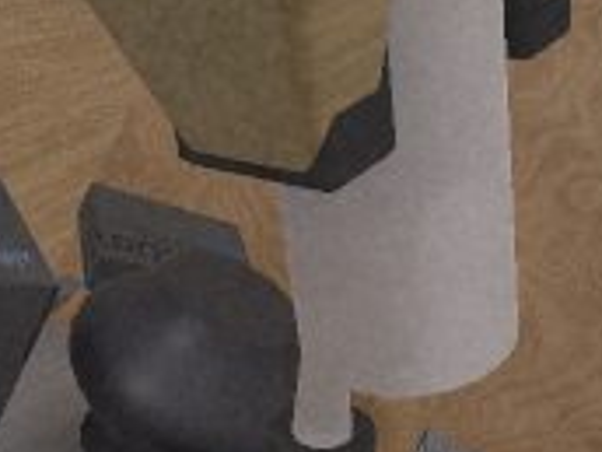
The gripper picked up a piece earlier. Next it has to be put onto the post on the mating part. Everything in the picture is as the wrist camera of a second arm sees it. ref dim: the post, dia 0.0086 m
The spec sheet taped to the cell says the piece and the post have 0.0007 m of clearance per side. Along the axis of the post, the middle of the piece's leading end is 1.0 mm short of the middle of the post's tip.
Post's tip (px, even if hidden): (324, 321)
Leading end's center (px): (408, 336)
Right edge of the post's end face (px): (343, 322)
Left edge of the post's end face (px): (305, 321)
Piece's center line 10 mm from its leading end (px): (394, 196)
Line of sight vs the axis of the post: 61 degrees
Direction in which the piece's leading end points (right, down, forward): [0.12, 0.90, 0.43]
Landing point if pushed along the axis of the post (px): (407, 349)
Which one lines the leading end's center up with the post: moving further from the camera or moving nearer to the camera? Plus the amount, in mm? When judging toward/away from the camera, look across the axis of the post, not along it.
Further, 3 mm
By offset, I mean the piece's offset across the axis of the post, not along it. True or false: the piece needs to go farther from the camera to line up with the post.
True
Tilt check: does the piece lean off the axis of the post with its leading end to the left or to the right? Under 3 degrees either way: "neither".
Right
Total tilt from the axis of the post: 8 degrees
